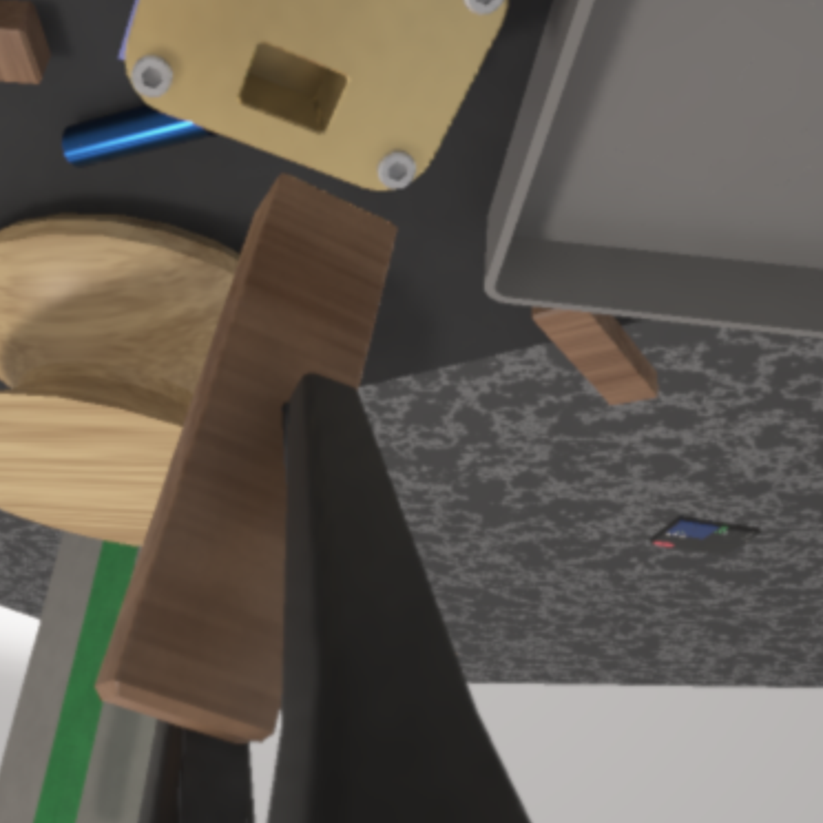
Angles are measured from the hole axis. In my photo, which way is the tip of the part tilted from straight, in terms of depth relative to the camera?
Toward the camera
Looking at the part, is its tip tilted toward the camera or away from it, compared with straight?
toward
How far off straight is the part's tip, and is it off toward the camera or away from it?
24.1°, toward the camera
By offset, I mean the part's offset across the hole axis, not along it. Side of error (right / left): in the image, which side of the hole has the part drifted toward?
Right
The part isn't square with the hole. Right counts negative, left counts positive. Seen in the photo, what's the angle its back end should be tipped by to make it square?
-22.9°
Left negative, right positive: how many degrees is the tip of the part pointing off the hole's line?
22.9°
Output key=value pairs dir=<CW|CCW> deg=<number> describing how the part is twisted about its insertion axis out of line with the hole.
dir=CW deg=2.3
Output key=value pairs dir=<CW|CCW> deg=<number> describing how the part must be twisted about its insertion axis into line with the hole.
dir=CCW deg=2.3
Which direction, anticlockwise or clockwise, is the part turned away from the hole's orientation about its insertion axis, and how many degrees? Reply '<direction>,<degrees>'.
clockwise,2.3
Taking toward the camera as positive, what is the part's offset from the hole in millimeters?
-1.3 mm
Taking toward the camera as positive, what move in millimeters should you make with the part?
1.3 mm
